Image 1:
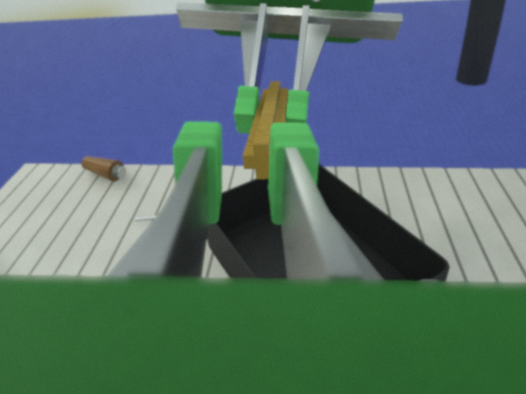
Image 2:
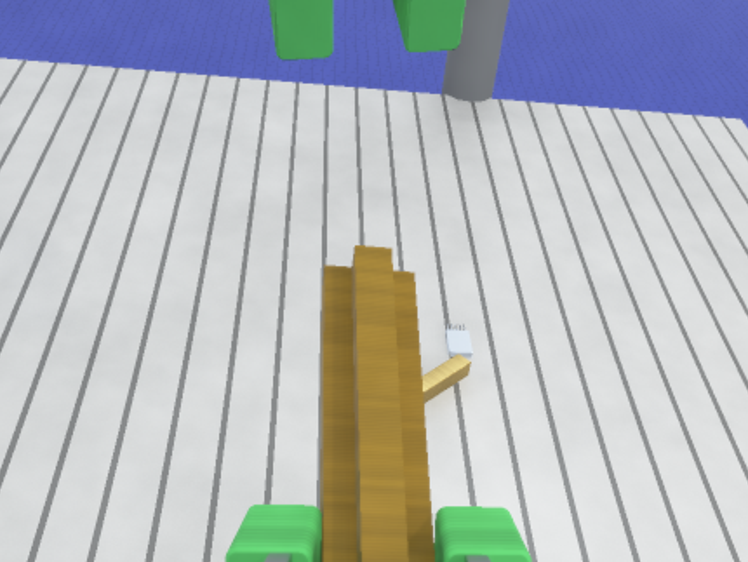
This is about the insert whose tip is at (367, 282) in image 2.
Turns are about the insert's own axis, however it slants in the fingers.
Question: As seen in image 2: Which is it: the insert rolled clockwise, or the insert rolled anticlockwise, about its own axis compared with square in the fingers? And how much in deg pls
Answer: 8 degrees clockwise
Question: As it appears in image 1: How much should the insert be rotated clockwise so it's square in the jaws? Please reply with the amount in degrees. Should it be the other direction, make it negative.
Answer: 8
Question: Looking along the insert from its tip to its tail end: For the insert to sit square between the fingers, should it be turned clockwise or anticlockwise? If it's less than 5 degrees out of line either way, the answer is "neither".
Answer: clockwise
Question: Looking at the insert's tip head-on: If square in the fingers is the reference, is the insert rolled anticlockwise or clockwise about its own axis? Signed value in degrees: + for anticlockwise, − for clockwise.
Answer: 8
